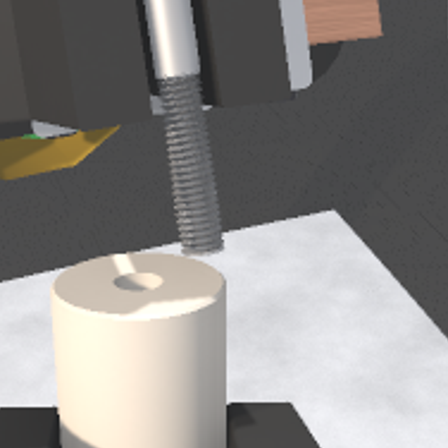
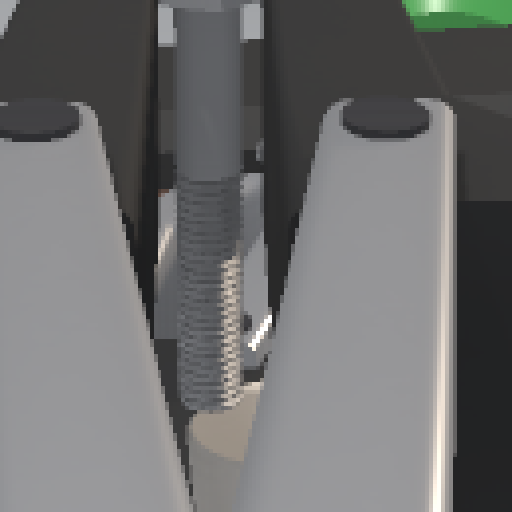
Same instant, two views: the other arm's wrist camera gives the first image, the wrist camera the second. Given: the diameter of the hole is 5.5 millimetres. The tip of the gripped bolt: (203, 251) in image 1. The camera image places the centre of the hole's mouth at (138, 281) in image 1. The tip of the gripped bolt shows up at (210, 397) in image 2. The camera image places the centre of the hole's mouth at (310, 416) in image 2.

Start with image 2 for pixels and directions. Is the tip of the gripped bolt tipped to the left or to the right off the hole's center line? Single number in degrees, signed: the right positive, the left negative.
-5

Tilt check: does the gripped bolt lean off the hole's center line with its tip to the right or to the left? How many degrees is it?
Left, 5 degrees

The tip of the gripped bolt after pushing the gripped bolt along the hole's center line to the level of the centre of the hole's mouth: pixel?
(213, 426)

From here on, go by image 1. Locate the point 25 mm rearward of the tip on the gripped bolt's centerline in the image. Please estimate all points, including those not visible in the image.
(170, 25)

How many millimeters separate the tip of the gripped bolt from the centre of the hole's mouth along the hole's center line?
2.5 mm

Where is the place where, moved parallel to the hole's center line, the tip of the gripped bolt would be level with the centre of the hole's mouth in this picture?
(203, 272)

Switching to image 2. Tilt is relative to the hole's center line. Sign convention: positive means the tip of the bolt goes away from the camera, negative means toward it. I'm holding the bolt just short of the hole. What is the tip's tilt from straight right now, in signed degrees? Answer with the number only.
10

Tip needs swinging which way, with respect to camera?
Toward the camera.

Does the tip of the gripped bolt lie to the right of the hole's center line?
No

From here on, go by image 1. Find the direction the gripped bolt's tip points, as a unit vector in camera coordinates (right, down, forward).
[0.15, 0.93, 0.34]

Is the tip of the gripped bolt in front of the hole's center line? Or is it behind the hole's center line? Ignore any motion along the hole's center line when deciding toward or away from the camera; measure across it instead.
Behind

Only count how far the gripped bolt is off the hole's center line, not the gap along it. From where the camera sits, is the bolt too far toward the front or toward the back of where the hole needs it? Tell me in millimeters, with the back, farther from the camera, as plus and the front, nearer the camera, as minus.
+2.2 mm
